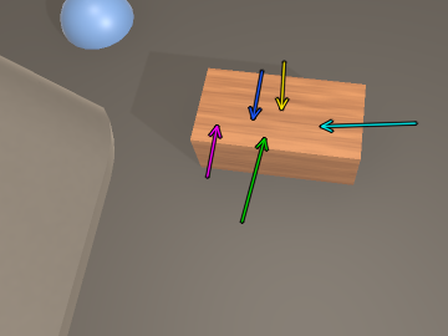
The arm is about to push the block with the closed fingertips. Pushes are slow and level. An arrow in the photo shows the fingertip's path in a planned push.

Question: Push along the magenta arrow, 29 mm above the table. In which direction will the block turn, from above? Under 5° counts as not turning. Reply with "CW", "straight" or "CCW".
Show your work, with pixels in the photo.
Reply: The push goes from (207, 176) to (217, 126).
In the photo, it goes mostly up.
The center of mass is at (281, 127). Projected to the push's height, it's at (280, 117).
The push's line passes left of the center of mass.
Pushing up, left of the center of mass, turns it clockwise.
Answer: CW
